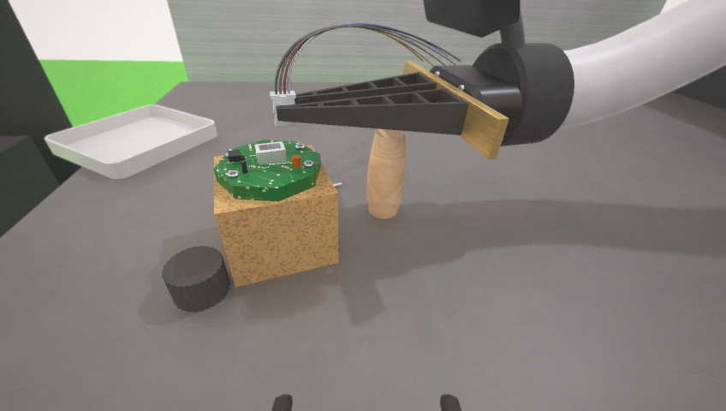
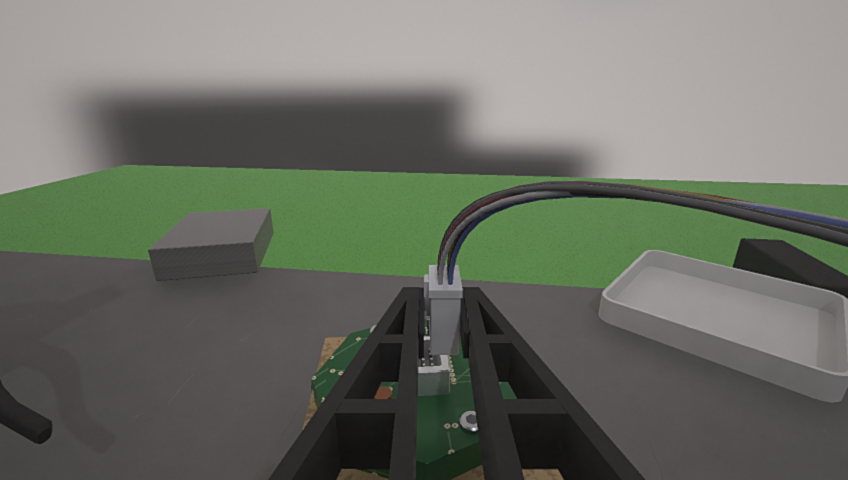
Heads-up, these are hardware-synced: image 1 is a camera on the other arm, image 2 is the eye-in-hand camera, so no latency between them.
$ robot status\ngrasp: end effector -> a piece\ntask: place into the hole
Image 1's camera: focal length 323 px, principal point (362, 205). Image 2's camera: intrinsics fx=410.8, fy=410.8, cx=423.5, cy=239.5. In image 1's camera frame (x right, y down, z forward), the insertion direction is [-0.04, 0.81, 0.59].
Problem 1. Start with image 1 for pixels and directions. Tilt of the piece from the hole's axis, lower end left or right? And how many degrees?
0°
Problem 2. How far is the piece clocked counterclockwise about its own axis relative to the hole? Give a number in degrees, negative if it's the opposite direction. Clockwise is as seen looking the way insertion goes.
-5
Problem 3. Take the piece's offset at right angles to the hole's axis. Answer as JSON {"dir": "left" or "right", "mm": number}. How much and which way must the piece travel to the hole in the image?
{"dir": "left", "mm": 11}
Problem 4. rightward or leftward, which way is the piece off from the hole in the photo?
rightward
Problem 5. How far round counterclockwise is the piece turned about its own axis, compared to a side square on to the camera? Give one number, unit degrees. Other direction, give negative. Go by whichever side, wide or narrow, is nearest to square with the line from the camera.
3
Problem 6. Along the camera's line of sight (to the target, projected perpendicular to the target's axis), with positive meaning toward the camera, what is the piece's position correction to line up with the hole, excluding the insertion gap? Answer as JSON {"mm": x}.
{"mm": 5}
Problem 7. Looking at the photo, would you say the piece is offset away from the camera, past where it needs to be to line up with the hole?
Yes
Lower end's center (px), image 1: (285, 124)
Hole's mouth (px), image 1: (269, 146)
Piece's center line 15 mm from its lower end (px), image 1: (283, 100)
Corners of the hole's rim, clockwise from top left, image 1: (258, 145), (279, 142), (281, 148), (259, 150)
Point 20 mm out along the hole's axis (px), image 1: (265, 116)
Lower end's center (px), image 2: (443, 340)
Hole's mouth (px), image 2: (427, 352)
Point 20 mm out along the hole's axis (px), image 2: (426, 295)
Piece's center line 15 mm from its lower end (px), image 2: (444, 291)
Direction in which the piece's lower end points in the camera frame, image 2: [0.00, 0.93, 0.36]
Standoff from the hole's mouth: 12 mm
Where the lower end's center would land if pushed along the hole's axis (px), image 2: (442, 377)
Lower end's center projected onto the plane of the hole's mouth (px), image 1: (287, 142)
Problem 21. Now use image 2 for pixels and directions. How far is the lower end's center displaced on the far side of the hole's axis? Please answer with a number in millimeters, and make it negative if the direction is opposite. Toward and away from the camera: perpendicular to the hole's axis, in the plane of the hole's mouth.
-11
